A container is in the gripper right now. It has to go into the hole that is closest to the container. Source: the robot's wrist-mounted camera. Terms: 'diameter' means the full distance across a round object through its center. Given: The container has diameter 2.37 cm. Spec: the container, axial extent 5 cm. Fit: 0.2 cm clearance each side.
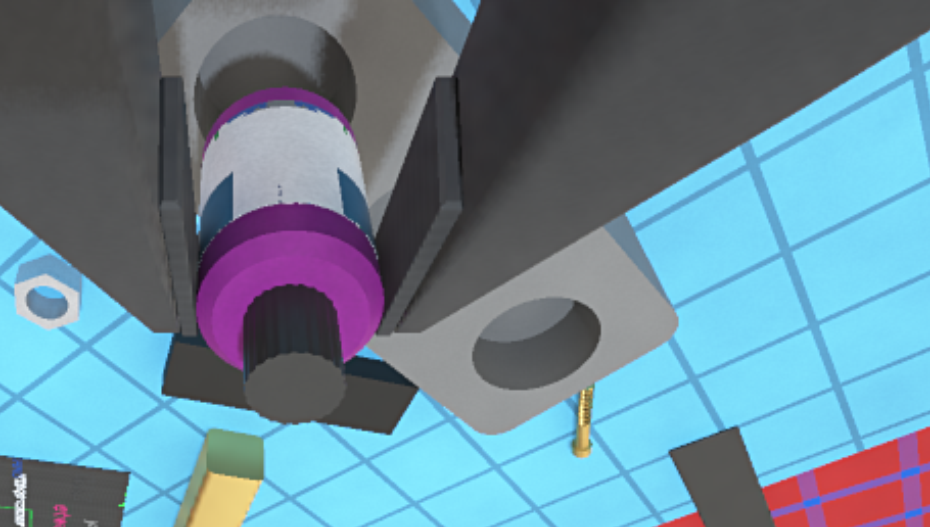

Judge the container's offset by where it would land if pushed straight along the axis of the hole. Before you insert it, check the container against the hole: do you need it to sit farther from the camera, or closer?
Farther
